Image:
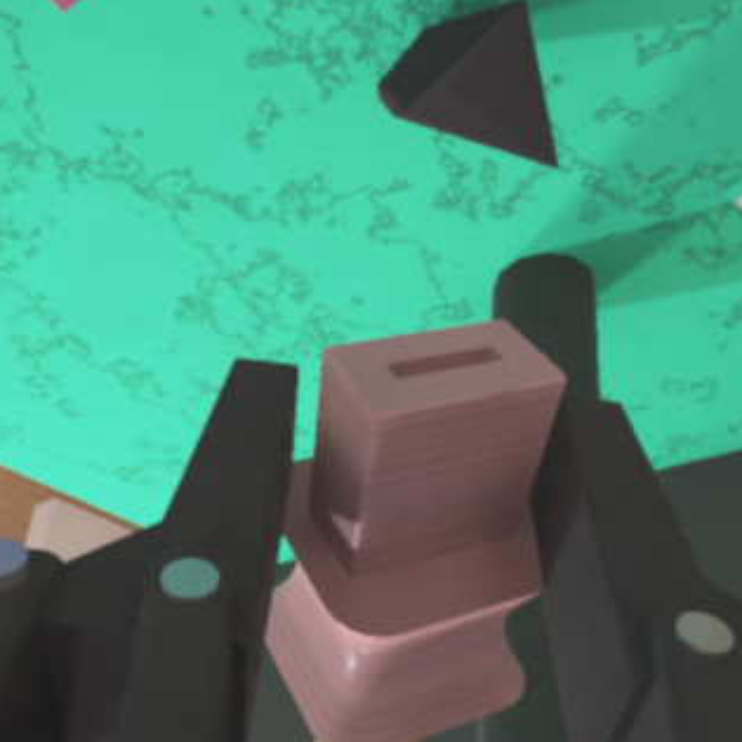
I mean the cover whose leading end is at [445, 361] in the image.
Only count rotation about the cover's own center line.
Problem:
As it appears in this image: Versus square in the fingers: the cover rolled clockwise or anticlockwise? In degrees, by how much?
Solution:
28° anticlockwise

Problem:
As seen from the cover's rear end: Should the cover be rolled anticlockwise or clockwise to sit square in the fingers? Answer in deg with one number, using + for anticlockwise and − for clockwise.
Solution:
+28
